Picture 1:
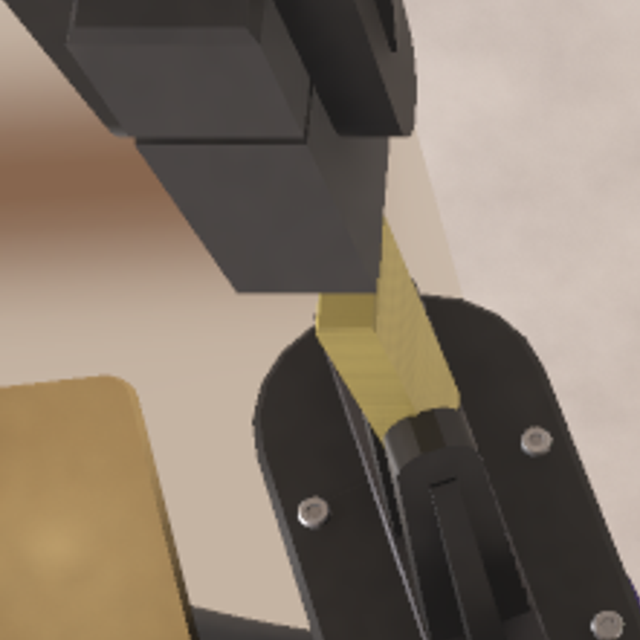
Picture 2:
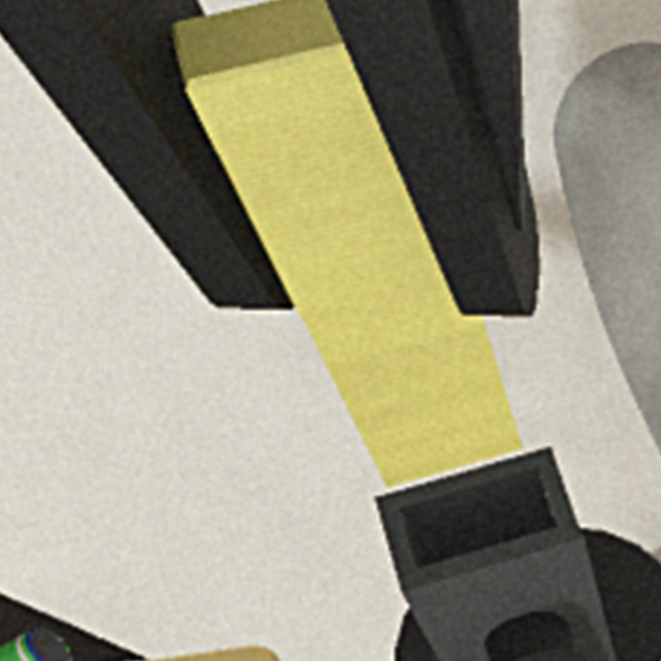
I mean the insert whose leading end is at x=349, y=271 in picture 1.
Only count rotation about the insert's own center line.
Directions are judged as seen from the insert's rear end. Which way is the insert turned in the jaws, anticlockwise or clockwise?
anticlockwise

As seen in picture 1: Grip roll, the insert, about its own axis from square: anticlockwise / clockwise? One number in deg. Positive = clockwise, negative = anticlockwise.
21.5
